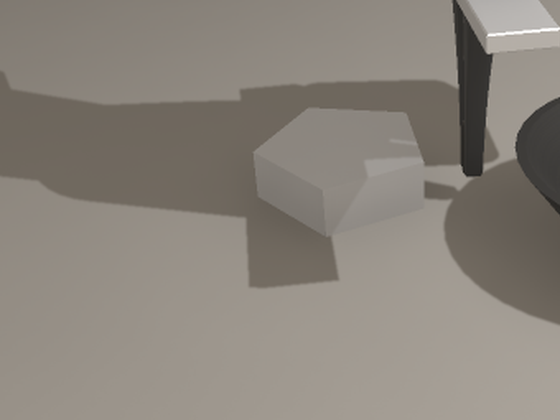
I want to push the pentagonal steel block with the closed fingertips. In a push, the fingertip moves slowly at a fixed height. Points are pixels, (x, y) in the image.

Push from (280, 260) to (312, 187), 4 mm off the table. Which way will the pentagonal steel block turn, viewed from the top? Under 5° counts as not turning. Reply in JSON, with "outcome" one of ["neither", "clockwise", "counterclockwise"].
{"outcome": "clockwise"}
